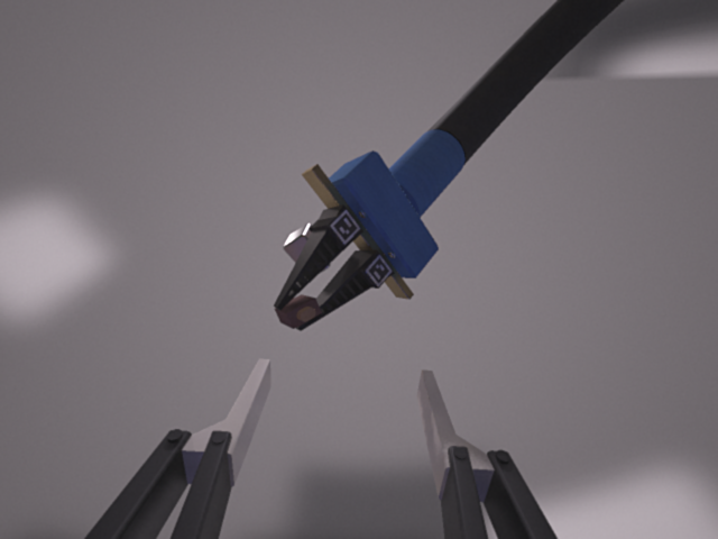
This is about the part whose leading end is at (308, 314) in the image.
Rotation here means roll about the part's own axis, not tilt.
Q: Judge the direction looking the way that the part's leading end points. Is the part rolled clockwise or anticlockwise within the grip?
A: anticlockwise
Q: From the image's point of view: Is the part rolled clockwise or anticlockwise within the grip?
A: clockwise
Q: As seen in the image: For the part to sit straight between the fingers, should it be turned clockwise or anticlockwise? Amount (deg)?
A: anticlockwise, 19 degrees
